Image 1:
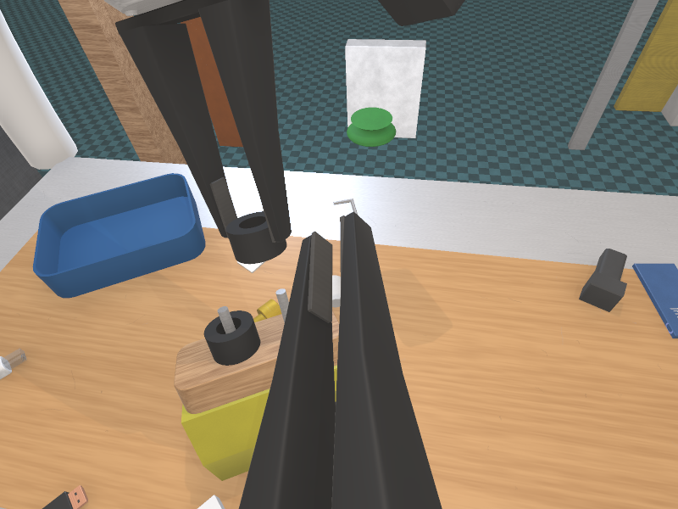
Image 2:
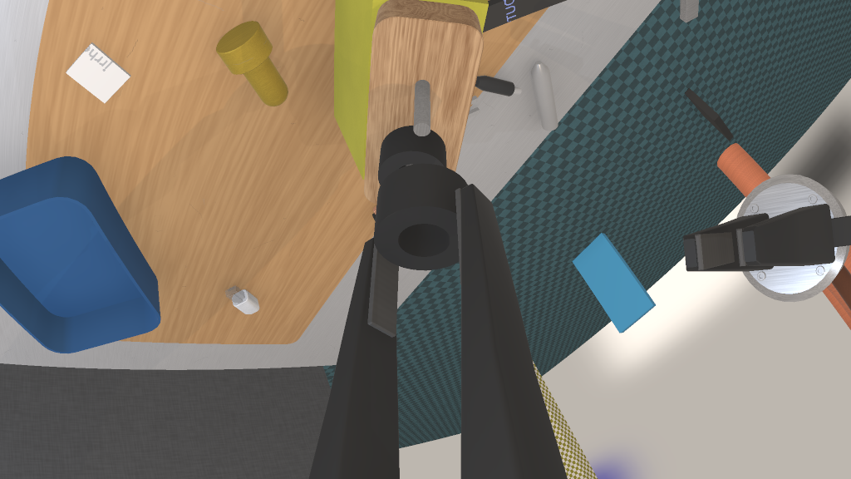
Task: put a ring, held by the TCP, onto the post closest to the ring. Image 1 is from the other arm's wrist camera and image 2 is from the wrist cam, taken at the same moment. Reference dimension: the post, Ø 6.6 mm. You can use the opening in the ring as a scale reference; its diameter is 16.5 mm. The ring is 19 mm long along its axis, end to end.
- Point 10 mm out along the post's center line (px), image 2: [421, 146]
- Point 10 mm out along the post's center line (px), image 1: [276, 278]
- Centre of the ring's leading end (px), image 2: [424, 197]
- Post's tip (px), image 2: [422, 129]
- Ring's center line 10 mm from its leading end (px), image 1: [256, 236]
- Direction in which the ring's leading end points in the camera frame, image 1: [0.17, 0.88, 0.45]
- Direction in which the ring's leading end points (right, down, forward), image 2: [0.00, -0.77, 0.64]
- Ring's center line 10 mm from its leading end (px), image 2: [424, 219]
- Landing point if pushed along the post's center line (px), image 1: [274, 294]
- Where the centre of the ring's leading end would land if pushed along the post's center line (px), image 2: [424, 139]
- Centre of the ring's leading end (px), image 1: [261, 250]
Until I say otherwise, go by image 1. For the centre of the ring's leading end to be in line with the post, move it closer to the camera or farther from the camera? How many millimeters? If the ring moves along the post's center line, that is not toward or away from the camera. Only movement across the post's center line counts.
1.5 mm farther
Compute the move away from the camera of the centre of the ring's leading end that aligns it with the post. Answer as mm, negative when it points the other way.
+1.5
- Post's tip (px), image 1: [280, 291]
